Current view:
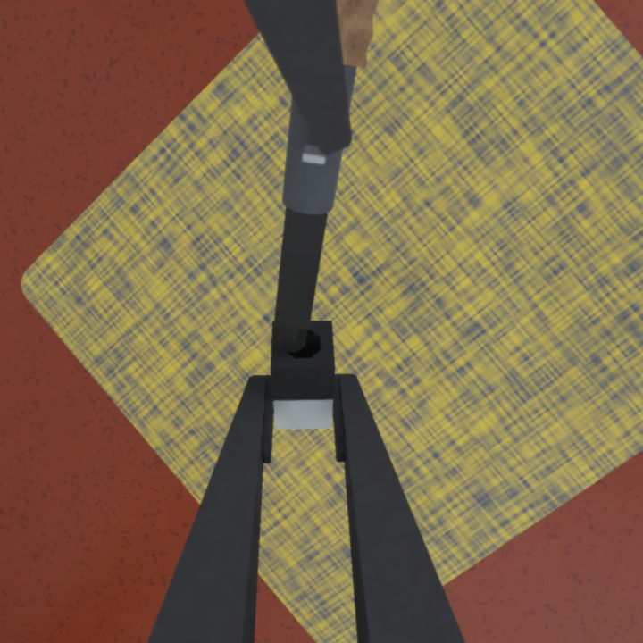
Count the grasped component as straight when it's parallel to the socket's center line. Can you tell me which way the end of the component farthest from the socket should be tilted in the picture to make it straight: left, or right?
Left

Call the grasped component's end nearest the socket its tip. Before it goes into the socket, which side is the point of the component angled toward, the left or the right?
It's angled toward the left.

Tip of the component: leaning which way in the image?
Left

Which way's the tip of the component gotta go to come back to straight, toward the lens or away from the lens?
Away

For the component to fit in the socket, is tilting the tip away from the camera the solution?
Yes

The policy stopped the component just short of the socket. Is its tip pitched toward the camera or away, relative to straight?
Its tip is pitched toward the camera.

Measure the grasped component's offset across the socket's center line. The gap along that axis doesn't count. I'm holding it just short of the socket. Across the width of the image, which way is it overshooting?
To the left.

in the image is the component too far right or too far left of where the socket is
too far left
